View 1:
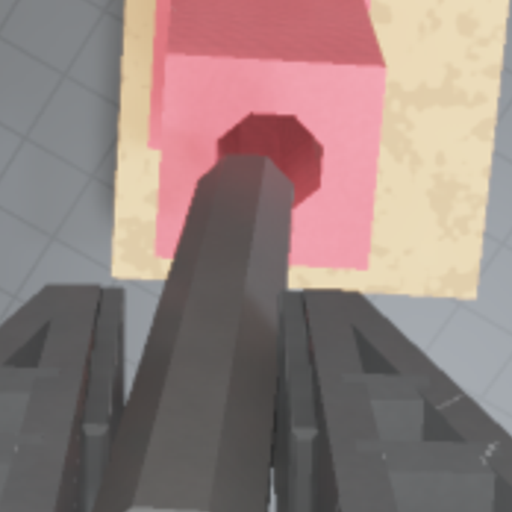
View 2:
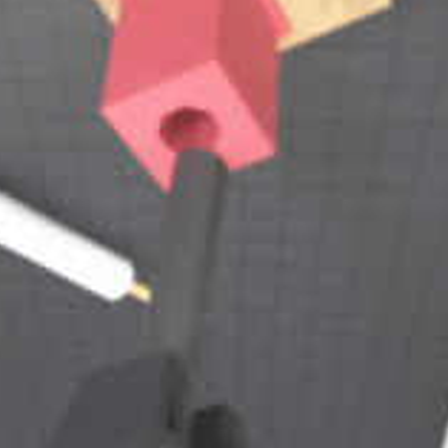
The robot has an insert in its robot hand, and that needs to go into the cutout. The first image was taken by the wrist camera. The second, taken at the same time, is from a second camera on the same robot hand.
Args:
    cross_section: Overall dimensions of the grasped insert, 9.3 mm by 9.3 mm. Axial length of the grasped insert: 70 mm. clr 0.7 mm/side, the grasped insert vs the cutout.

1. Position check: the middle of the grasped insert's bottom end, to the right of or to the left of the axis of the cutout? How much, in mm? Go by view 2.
Right, 2.5 mm
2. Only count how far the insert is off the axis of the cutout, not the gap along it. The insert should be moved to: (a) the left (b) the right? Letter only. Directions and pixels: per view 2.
a
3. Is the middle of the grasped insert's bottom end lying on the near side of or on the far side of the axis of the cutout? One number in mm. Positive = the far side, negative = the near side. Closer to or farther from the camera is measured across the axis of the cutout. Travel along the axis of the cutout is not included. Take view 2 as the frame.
1.3
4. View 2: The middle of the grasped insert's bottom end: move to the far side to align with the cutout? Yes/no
No
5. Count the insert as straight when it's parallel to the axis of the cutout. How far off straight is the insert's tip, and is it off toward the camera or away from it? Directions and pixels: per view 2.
8°, toward the camera
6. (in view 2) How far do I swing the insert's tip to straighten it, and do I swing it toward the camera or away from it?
8°, away from the camera
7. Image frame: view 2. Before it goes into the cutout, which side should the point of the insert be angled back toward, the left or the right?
It should be angled back toward the left.
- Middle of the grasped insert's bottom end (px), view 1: (245, 202)
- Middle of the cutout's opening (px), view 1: (268, 164)
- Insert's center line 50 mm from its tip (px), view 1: (200, 429)
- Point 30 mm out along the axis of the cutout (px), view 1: (281, 311)
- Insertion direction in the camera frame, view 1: [0.01, -0.22, 0.97]
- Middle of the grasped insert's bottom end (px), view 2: (200, 165)
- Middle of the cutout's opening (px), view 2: (189, 131)
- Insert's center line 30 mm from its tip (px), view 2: (174, 322)
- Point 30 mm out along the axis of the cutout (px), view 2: (176, 268)
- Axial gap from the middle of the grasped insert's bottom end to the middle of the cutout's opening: 6.5 mm
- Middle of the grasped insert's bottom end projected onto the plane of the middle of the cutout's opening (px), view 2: (203, 138)
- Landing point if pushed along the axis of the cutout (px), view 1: (243, 174)
